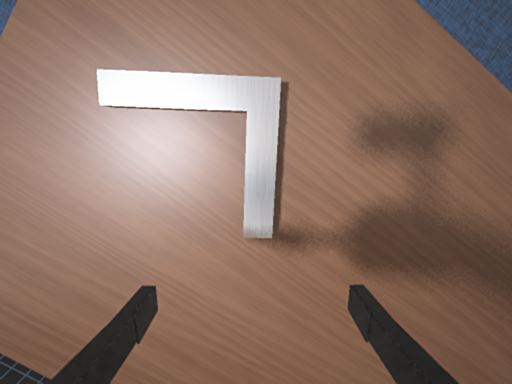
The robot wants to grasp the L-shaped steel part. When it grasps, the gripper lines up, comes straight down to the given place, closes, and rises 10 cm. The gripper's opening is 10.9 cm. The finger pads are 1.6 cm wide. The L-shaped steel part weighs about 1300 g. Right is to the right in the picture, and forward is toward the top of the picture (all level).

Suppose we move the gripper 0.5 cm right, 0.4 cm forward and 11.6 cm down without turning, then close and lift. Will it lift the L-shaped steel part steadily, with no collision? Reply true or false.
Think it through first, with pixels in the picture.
Open fingertips: [205, 222] and [310, 222]
Their height above the table: 0.9 cm
Way in: clear.
The fingers overlap it by 1.1 cm from their tips.
Width at the pads: 2.9 cm
Once gripped, the pads press on it head-on.
Weight: about 1300 g
Center of mass: [222, 130], 9.8 cm horizontally from the middle of where it's gripped
That's more twist than the pads can resist.
Answer: false

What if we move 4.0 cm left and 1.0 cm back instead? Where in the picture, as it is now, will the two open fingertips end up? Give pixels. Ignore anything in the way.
[88, 313] and [278, 312]

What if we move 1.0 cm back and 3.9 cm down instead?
[179, 275] and [326, 274]

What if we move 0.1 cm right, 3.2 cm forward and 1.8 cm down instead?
[166, 232] and [343, 232]
